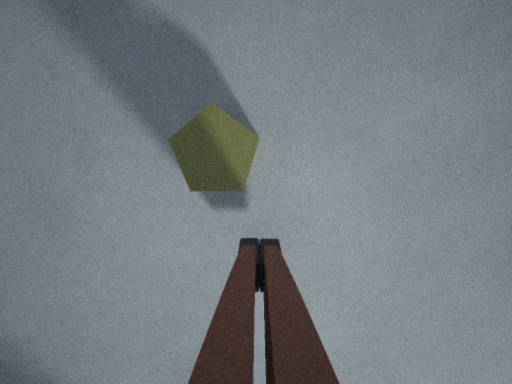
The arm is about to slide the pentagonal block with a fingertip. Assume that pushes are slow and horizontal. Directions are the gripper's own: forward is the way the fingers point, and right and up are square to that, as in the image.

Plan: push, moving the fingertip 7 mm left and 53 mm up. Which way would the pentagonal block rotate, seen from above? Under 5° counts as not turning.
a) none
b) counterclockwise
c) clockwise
b

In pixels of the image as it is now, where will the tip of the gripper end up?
[245, 140]

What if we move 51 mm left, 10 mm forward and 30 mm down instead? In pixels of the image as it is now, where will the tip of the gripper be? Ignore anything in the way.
[168, 287]
